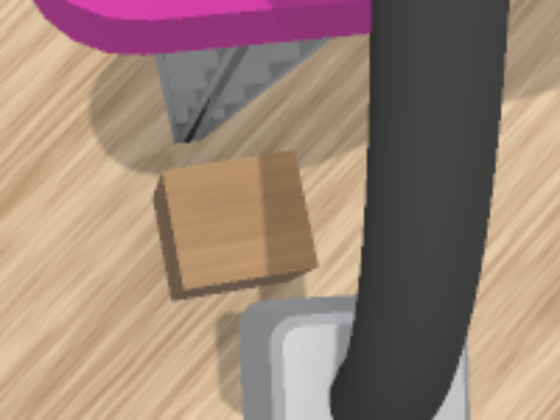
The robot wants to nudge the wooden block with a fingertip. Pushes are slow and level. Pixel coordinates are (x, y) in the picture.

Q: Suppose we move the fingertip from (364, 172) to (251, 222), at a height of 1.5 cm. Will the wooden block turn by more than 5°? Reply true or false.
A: false
